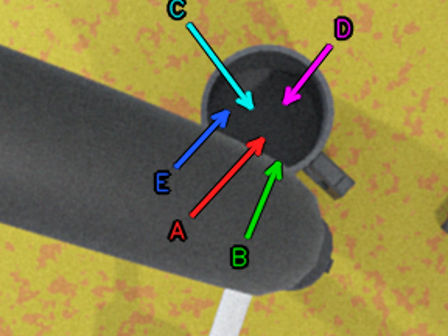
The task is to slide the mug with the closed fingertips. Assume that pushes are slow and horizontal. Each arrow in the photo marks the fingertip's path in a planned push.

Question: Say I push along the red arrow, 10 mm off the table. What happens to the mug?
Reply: It slides along with almost no turn.
